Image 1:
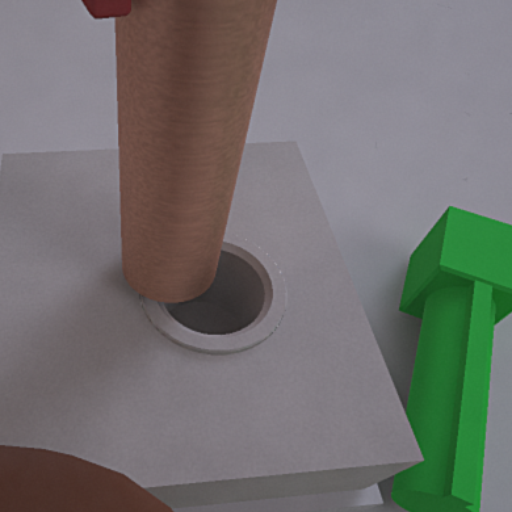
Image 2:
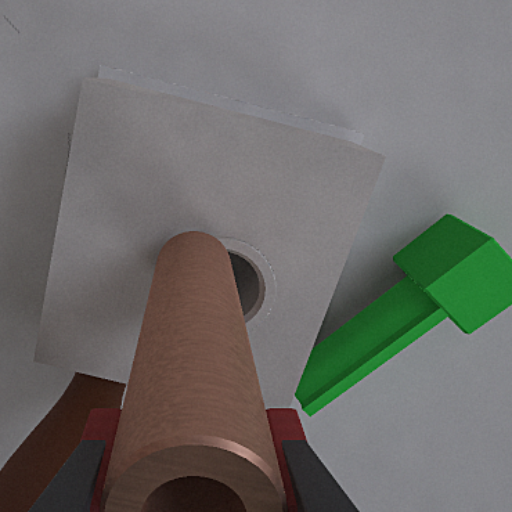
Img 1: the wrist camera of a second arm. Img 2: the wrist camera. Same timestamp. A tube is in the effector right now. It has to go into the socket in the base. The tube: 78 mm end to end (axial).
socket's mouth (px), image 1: (213, 285)
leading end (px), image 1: (169, 265)
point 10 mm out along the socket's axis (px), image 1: (218, 260)
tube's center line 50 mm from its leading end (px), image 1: (188, 62)
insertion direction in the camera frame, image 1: [-0.02, 0.53, 0.85]
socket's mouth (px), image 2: (219, 290)
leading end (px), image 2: (193, 266)
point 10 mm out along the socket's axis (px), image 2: (220, 307)
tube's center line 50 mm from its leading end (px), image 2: (193, 371)
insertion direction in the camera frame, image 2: [0.04, -0.25, 0.97]
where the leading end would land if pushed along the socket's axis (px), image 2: (193, 265)
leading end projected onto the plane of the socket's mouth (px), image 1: (168, 267)
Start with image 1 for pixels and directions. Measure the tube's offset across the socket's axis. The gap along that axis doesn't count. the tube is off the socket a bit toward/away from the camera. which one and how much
away, 4 mm
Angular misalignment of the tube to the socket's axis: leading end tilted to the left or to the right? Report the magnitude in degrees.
0 degrees
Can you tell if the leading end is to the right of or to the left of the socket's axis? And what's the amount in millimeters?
left, 12 mm
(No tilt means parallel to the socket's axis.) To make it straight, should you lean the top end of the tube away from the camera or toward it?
toward
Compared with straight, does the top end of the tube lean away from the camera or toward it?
away
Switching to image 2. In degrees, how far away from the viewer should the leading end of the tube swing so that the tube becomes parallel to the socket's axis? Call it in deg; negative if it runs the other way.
-3
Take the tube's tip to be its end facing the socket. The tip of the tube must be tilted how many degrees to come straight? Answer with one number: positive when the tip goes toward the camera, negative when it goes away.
+3°
